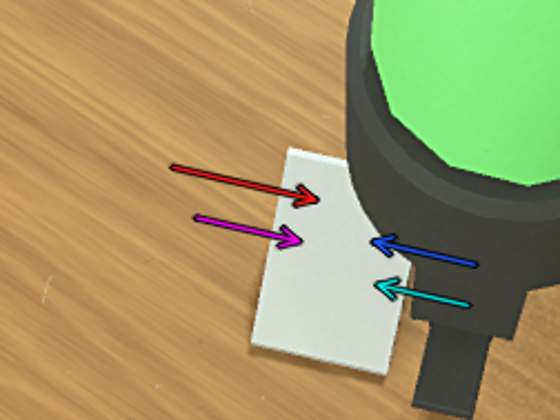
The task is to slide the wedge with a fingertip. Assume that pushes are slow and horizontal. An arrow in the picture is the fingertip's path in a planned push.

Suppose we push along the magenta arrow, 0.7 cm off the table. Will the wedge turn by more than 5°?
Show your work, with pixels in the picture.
The push goes from [196, 217] to [298, 241].
In the picture, it goes mostly right.
The center of mass is at [344, 247]. Projected to the push's height, it's at [344, 253].
The push's line passes through the center of mass.
Pushing right, through the center of mass, slides it with almost no turn.
Answer: No
